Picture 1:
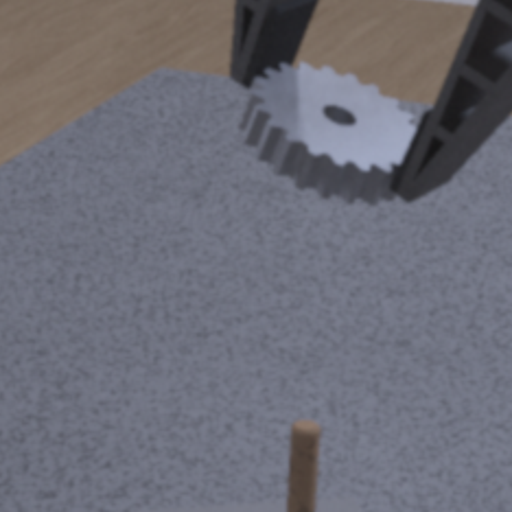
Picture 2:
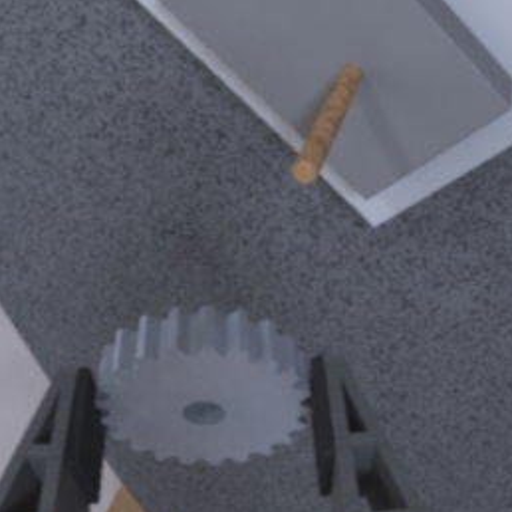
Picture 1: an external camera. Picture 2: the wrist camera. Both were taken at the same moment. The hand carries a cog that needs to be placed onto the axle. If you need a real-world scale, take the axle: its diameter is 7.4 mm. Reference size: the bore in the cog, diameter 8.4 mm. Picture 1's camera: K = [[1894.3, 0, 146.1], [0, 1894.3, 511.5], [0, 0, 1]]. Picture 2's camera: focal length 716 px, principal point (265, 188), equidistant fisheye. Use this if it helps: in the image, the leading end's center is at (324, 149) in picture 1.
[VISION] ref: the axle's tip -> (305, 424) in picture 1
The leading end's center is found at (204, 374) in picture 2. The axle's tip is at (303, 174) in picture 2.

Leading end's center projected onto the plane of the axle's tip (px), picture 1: (308, 423)

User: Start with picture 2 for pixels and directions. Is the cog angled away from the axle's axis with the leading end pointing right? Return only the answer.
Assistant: No

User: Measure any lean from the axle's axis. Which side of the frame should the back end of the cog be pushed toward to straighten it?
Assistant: Left

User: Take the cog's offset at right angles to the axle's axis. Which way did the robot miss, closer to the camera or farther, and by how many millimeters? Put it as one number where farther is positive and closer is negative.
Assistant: -1.1 mm
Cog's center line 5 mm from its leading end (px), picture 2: (204, 394)
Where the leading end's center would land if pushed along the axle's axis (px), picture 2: (303, 171)
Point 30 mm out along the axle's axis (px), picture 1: (312, 313)
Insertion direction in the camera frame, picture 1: [-0.01, 0.87, 0.48]
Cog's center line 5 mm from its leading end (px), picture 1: (332, 131)
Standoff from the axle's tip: 0.0707 m
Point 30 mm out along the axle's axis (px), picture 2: (268, 247)

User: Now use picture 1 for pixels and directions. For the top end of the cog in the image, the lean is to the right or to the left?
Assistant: right

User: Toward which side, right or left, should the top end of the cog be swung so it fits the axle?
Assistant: left
